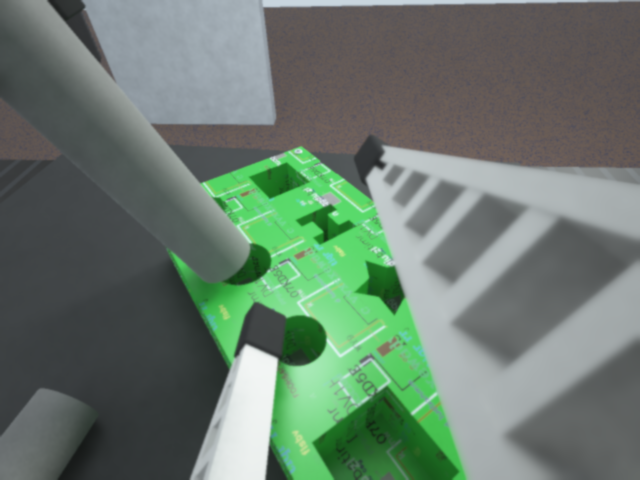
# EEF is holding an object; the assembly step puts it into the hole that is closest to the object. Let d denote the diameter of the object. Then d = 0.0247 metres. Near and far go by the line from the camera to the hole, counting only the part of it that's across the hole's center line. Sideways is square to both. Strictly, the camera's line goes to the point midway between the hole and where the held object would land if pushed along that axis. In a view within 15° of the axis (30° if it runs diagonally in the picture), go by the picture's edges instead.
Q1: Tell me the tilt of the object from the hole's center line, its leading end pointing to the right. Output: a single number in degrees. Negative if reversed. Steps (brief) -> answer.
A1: Leading end at (224, 258)
50 mm back along its center line: (138, 169)
If it were straight, that would be at (191, 154)
The difference has a component of 56.8 px to the left
At about 3.23 px/mm, that's 56.8 / 3.23 = 17.6 mm
Its upper end leans asin(17.6 / 50) = 21° that way, so its leading end points to the right
=> +21

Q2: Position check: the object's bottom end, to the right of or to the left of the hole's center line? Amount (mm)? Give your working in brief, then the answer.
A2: Leading end at (224, 258), hole at (243, 262)
Gap along the axis ≈ 5.3 mm
Pushed straight in, it lands at (226, 266)
Its miss has a component of 16.7 px to the left
Scale that way ≈ 2.36 px/mm
Offset = 16.7 / 2.36 = 7.1 mm
=> Left, 7.1 mm

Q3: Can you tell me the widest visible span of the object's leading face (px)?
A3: 60 px

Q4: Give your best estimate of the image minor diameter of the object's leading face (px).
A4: 35 px

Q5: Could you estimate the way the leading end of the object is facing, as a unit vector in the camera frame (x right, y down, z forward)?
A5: [0.38, 0.62, 0.68]
